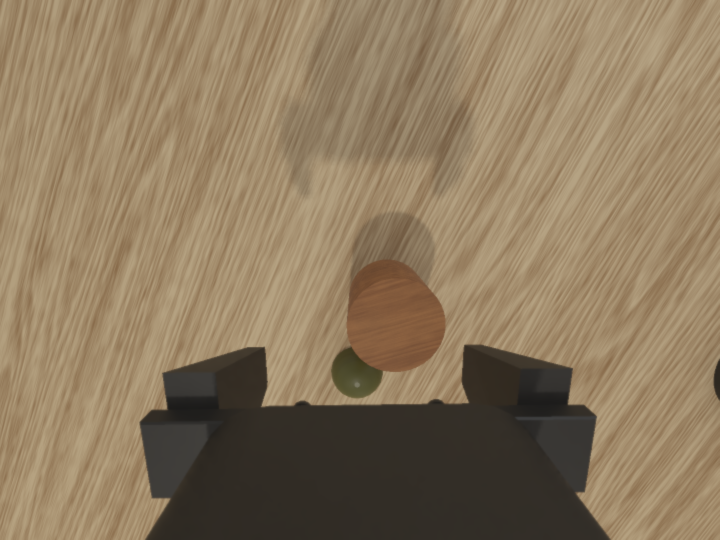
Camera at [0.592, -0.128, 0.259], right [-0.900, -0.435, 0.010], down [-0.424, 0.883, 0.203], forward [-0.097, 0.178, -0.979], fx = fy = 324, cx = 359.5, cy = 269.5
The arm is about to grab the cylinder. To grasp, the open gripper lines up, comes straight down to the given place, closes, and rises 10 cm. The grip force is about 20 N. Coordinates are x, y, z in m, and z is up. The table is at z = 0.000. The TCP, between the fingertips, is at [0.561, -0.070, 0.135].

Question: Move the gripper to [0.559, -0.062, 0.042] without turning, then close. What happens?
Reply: A finger hits the cylinder on the way in.
